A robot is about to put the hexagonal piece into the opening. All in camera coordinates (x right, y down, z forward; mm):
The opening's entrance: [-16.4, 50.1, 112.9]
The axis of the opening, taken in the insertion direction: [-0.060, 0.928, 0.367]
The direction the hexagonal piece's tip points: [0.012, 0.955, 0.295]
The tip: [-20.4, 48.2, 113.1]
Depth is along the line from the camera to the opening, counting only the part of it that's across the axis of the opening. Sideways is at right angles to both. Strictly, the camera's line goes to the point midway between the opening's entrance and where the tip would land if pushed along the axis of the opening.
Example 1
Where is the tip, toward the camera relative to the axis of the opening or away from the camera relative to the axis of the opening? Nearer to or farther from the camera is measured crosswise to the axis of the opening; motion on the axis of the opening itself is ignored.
Away
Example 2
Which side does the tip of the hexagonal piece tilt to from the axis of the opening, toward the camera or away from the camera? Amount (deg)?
Toward, 5°
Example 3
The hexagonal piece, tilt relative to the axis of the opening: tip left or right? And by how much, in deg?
Right, 3°
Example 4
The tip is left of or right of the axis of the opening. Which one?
Left
